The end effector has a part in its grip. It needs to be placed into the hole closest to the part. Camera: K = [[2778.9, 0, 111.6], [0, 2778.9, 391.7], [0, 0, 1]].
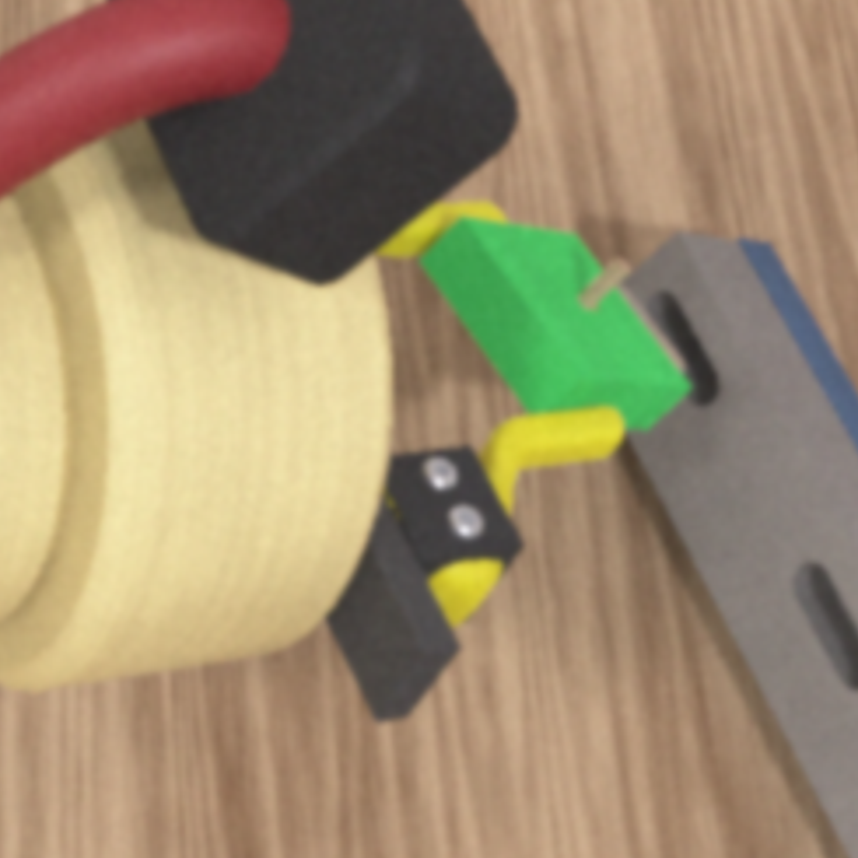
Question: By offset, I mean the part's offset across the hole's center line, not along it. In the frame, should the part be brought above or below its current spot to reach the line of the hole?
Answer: Below

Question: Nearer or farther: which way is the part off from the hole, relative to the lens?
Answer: Nearer

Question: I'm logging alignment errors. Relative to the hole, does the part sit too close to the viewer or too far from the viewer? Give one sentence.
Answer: It sits too close to the viewer.

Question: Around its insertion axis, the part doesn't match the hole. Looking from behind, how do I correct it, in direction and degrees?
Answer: Clockwise by 5°

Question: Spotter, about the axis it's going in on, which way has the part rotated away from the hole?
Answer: Counterclockwise

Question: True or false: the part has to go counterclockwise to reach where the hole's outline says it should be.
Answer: False.

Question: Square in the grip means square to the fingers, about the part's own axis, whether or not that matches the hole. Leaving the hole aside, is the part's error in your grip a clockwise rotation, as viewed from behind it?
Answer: No

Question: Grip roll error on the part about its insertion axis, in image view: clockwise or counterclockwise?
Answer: counterclockwise

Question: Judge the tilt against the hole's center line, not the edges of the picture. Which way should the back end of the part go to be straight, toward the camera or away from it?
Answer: Away from the camera, by 9°.
